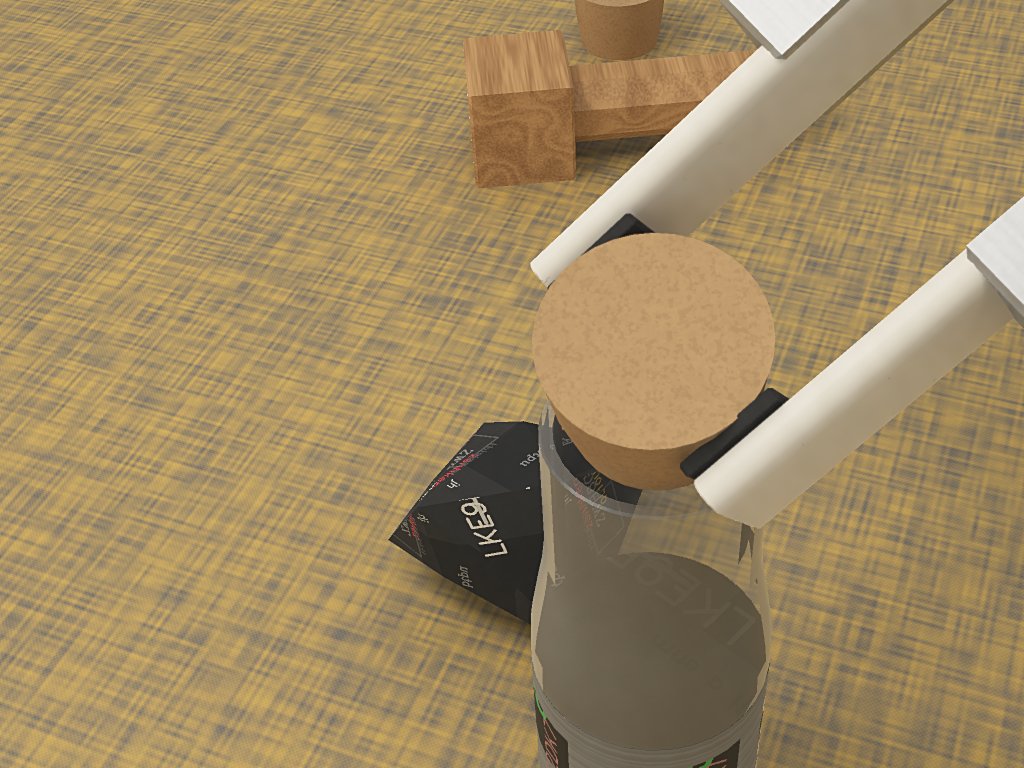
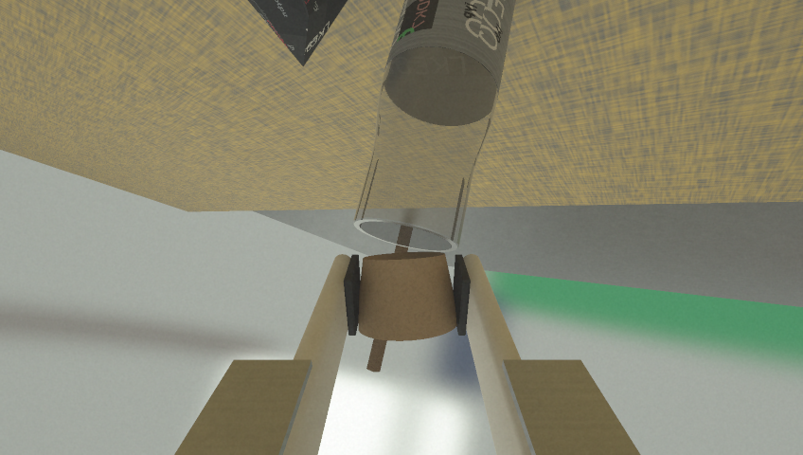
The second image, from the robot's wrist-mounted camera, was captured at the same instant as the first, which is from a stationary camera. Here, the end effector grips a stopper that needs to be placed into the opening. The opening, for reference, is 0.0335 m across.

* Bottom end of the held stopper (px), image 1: [656, 405]
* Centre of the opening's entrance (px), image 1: [655, 428]
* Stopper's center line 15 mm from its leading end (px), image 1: [654, 364]
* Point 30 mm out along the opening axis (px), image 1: [658, 287]
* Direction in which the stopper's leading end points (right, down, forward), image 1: [0.12, 0.42, 0.90]
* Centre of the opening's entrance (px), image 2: [405, 237]
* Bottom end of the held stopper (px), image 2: [404, 255]
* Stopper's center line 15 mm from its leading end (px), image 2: [406, 297]
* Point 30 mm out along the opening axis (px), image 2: [385, 322]
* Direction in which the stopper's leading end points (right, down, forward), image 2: [-0.05, -1.00, -0.01]
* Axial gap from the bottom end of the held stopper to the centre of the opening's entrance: 6.4 mm
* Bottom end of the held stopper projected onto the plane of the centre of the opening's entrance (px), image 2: [408, 238]
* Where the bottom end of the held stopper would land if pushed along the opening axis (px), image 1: [656, 433]

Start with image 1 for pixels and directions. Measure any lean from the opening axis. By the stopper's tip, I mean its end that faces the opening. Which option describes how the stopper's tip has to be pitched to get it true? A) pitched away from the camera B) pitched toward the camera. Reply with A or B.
B

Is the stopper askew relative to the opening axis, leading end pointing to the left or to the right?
Right

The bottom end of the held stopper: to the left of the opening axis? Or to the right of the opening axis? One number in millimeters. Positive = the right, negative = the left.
0.2

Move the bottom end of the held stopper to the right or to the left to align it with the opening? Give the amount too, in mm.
0.2 mm left

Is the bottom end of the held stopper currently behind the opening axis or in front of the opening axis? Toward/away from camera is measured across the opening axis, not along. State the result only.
In front
